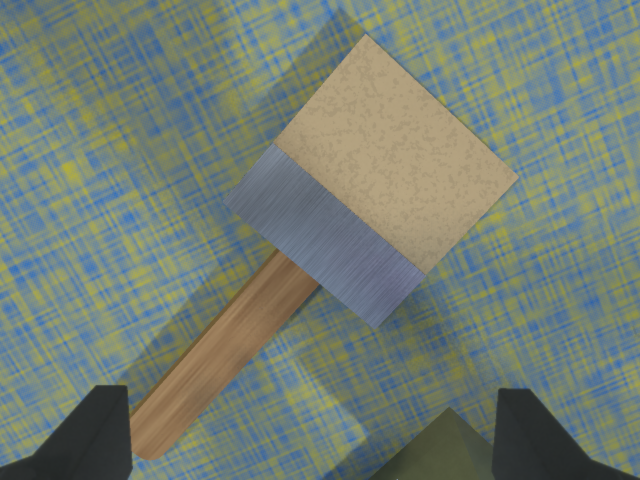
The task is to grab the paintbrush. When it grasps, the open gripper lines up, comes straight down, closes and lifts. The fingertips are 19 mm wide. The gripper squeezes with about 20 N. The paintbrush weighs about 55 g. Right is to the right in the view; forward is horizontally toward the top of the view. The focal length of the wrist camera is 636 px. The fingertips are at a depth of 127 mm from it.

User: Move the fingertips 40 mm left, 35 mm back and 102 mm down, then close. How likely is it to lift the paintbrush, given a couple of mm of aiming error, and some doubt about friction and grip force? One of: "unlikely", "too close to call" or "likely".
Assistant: likely

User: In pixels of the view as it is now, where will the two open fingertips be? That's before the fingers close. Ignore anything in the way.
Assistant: [108, 369] and [305, 371]

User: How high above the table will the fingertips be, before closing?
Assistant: 4 mm

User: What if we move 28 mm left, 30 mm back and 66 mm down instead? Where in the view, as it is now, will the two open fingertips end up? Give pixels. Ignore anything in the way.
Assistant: [108, 402] and [342, 404]

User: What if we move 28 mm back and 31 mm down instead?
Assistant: [172, 462] and [455, 464]

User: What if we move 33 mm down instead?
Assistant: [167, 359] and [459, 362]

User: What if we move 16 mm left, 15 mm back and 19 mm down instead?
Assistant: [89, 444] and [400, 446]

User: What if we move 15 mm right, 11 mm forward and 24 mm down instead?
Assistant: [222, 331] and [535, 333]

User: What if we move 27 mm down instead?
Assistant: [162, 369] and [463, 371]

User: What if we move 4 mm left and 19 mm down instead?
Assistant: [137, 385] and [455, 387]
